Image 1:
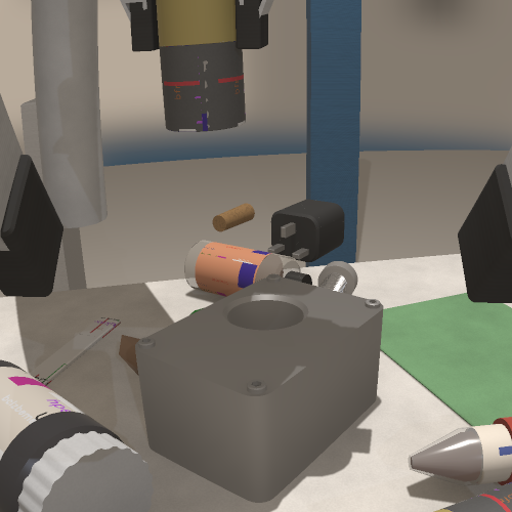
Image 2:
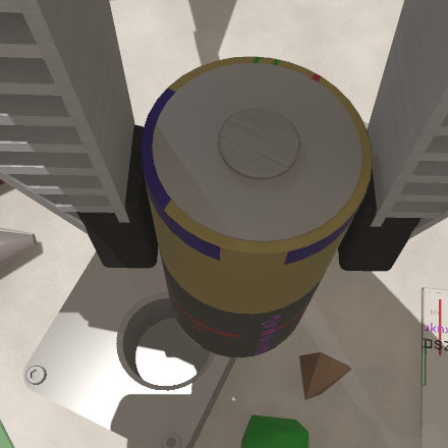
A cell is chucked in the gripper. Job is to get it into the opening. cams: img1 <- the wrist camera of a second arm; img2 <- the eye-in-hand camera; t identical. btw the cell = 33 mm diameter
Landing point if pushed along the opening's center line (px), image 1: [213, 304]
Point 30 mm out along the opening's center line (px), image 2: [158, 322]

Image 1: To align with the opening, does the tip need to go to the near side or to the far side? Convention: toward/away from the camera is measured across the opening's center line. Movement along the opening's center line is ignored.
Near side

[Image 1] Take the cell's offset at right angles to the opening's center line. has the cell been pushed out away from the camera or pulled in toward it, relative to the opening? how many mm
pushed out away from the camera, 9.3 mm
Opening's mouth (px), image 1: [265, 311]
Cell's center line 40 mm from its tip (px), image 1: [199, 28]
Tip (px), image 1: [205, 124]
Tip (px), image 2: [238, 290]
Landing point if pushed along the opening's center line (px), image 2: [232, 348]
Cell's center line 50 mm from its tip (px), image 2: [253, 185]
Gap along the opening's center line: 80.4 mm

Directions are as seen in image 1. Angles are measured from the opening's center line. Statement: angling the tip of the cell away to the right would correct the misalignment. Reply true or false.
false

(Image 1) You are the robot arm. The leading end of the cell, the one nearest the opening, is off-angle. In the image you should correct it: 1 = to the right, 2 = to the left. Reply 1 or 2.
2
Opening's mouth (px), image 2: [167, 339]

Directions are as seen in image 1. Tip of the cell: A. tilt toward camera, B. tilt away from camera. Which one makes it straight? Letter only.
A

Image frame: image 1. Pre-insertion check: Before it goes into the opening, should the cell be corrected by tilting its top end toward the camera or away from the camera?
Its top end should be tilted 3° away from the camera.
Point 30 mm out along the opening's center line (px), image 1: [264, 245]

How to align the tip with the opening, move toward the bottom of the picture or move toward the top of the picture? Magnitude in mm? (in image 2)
Up, 3.1 mm
